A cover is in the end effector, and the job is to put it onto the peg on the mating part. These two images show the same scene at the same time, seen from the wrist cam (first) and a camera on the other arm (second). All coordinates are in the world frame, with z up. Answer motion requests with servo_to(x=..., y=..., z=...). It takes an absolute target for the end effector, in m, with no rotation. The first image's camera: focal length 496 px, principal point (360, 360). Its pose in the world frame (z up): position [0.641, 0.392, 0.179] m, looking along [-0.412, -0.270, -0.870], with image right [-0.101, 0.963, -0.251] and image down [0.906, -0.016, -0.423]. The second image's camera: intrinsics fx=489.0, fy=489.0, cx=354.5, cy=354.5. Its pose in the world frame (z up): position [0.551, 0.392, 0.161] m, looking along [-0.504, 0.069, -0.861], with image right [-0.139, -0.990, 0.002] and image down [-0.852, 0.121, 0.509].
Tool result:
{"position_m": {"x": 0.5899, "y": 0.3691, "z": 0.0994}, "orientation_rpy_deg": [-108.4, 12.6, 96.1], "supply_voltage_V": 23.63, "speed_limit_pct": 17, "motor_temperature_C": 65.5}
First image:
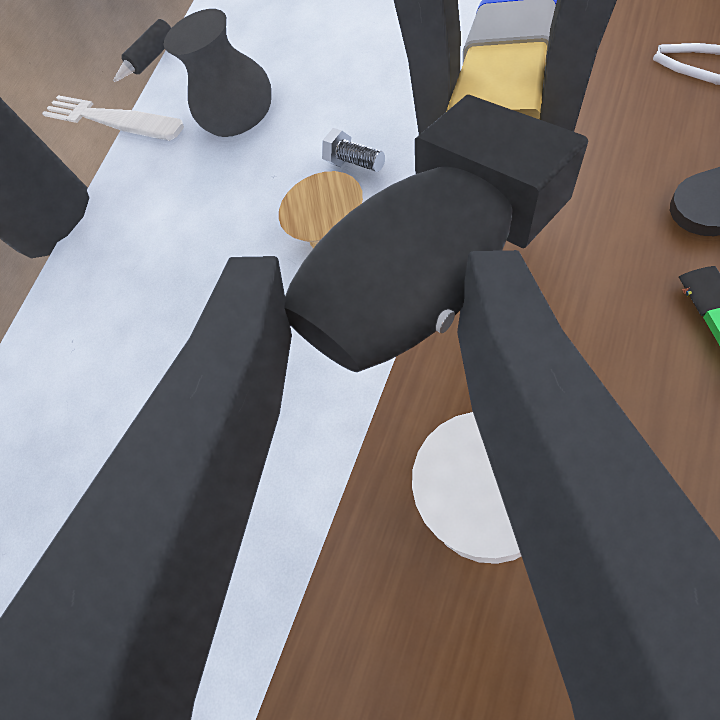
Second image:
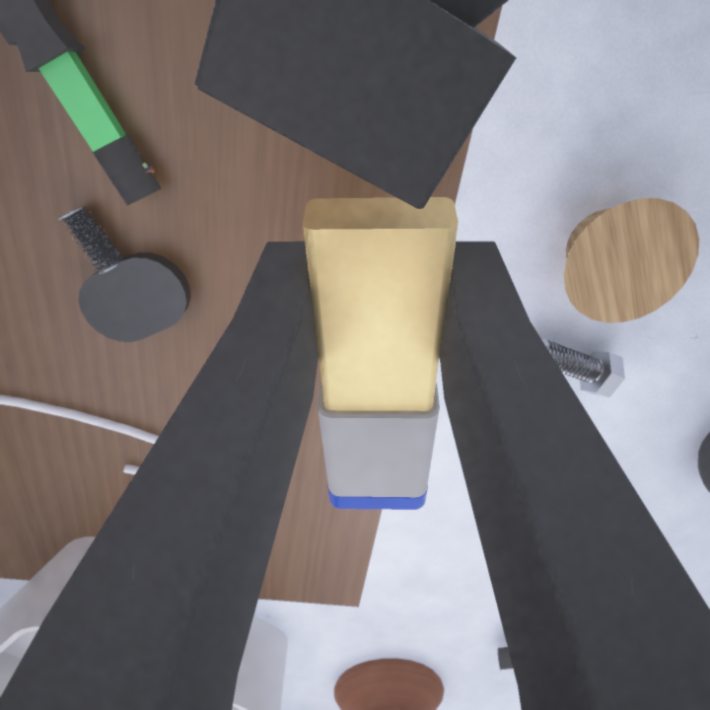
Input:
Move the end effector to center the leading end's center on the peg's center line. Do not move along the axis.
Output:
servo_to(x=0.5894, y=0.3613, z=0.0982)
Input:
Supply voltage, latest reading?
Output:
23.63 V
